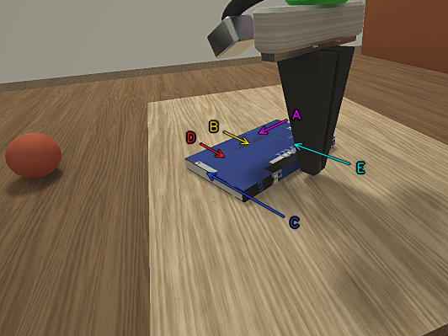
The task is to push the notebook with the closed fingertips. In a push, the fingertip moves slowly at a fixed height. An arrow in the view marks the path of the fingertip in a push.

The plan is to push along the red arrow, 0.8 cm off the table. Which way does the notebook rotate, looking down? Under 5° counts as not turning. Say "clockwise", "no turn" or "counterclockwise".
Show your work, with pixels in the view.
The push goes from [200, 143] to [223, 156].
In the view, it goes mostly right.
The center of mass is at [264, 151].
The push's line passes below the center of mass.
Pushing right, below the center of mass, turns it counterclockwise.
Answer: counterclockwise
